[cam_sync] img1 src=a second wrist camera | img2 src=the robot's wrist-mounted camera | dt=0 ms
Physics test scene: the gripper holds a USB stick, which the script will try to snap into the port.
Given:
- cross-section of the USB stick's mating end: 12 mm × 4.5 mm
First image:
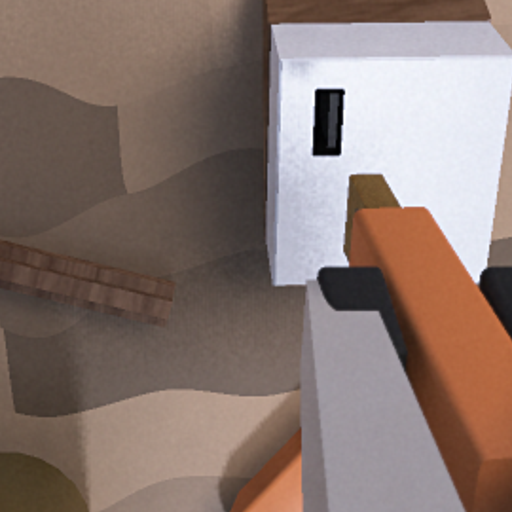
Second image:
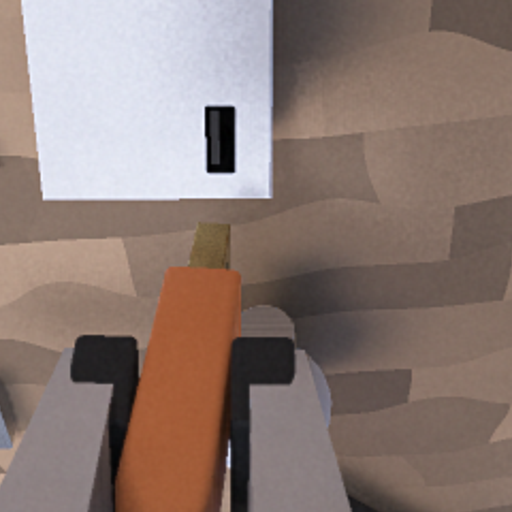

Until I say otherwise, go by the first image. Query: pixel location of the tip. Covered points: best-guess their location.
(362, 212)
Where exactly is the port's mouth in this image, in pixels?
(328, 122)
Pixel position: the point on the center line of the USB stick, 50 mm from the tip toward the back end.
(497, 477)
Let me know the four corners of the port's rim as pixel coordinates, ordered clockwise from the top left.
(315, 88), (345, 88), (340, 156), (311, 156)
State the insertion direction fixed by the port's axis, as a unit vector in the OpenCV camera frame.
[-0.01, -0.45, 0.89]
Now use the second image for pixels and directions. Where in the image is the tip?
(213, 258)
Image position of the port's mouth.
(220, 140)
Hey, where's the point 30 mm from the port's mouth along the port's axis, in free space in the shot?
(217, 244)
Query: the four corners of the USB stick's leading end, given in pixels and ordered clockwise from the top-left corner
(197, 221), (230, 223), (230, 295), (197, 293)
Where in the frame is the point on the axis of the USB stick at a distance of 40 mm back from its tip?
(174, 477)
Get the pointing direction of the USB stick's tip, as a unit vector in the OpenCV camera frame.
[0.09, -0.51, 0.85]
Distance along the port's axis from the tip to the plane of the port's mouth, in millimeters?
32 mm
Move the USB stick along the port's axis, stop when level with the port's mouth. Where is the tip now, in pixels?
(217, 147)
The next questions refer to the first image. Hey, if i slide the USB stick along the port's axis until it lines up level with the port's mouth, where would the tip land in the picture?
(331, 115)
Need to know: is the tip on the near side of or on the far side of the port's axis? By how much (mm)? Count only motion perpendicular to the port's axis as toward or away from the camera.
Near side, 1 mm
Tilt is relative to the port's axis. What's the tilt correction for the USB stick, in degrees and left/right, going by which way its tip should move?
5.1° right
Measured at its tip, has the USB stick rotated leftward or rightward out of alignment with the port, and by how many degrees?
Leftward, 5.1°
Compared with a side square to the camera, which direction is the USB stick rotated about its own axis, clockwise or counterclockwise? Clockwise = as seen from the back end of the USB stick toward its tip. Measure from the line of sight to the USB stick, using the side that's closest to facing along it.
Clockwise
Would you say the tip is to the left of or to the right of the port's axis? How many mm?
Right, 1 mm
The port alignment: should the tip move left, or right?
Left
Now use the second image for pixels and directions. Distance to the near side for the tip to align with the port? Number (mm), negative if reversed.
1
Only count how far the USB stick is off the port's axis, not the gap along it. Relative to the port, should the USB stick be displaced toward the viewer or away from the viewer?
Toward the viewer
